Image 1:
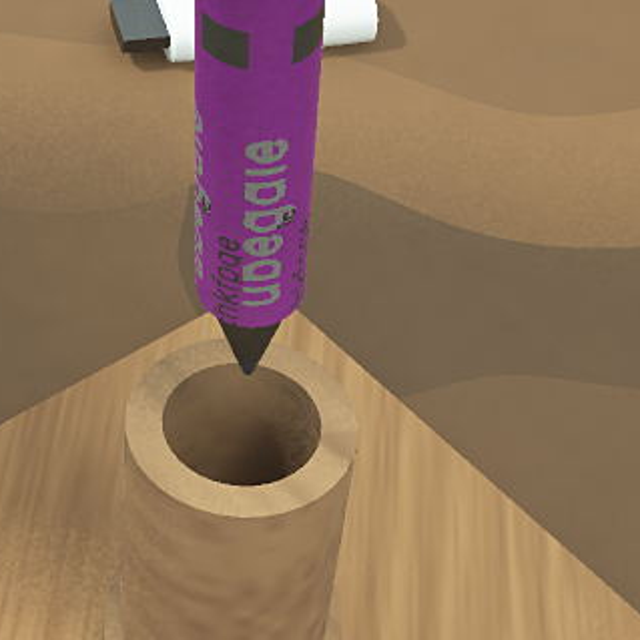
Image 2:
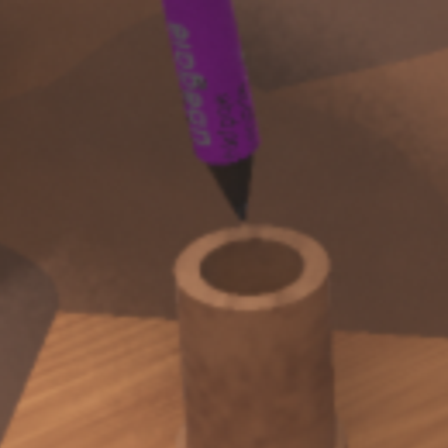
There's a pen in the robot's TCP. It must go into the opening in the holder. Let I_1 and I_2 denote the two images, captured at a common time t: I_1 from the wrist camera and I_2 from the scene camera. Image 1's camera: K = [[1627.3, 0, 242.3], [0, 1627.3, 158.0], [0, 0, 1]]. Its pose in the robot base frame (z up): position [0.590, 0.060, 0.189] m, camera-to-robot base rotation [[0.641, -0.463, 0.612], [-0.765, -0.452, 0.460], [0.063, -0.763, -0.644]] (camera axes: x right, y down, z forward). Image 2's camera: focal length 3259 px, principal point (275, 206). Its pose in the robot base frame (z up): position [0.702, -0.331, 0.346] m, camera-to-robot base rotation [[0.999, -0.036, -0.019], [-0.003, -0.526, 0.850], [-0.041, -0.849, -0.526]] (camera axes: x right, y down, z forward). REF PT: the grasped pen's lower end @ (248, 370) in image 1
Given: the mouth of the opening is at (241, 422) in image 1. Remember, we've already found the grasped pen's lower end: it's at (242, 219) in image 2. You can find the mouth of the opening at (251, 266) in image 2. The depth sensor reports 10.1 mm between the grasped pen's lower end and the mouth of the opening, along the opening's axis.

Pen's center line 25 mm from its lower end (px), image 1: (252, 218)
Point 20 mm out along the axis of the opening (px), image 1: (254, 295)
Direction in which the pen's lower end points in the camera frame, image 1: [-0.02, 0.68, 0.73]
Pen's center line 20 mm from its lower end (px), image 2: (221, 119)
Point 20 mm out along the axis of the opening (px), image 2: (246, 165)
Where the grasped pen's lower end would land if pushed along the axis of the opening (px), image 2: (245, 270)
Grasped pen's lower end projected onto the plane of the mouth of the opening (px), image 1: (242, 432)

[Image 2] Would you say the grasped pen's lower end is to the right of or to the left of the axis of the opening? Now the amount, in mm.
Left, 1 mm

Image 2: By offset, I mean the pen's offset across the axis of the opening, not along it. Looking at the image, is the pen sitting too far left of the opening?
Yes

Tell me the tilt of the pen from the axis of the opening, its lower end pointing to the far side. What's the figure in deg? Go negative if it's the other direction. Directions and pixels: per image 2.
2.2

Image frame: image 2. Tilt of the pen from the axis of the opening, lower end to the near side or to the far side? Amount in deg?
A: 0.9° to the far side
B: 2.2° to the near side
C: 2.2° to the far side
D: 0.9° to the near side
C

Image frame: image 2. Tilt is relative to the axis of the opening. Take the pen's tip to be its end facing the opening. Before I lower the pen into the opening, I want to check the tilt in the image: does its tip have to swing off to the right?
No

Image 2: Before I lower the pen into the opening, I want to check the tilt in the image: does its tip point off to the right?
Yes

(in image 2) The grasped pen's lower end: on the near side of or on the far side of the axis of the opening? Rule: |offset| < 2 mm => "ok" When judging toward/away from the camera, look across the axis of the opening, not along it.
ok

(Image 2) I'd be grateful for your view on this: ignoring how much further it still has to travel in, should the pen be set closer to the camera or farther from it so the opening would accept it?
farther
